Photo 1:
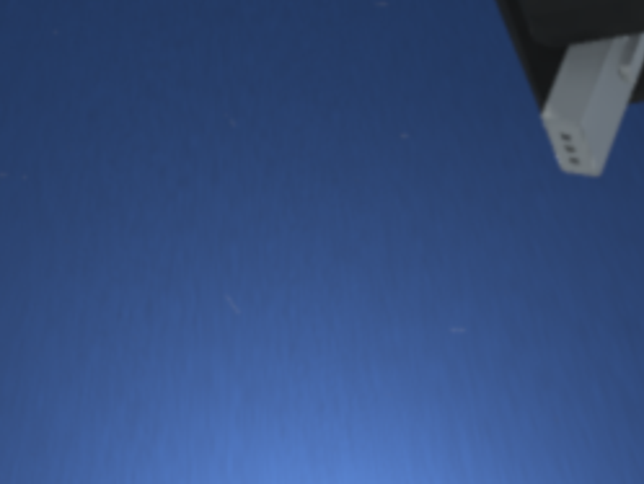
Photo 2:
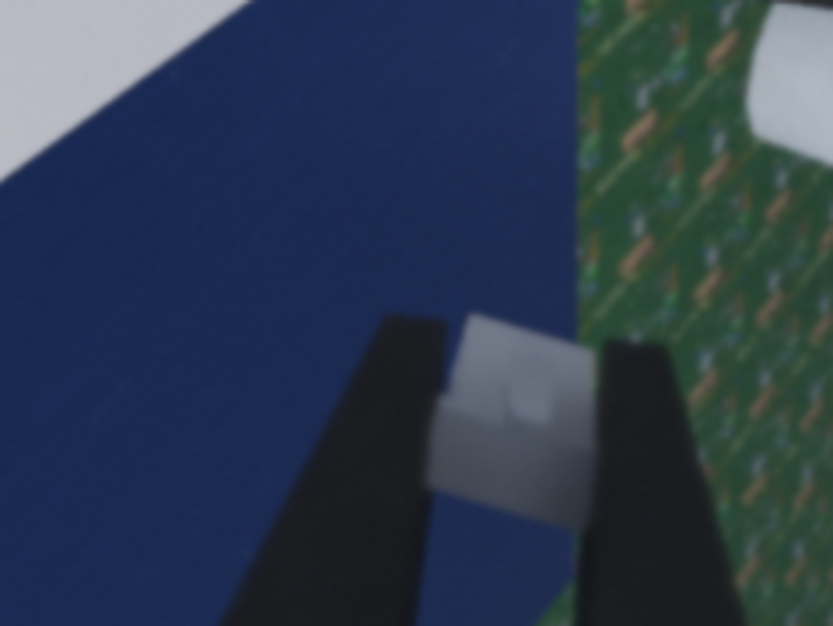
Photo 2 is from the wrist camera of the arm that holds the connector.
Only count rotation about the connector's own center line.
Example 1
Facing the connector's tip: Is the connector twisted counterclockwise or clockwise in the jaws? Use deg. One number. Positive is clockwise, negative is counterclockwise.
-11
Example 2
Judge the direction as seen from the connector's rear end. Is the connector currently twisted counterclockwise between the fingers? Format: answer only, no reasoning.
No
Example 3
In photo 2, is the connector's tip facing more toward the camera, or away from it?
Away
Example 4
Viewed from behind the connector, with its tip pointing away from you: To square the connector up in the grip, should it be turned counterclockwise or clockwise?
Counterclockwise
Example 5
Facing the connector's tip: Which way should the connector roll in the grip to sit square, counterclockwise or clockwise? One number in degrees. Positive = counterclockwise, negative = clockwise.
-11
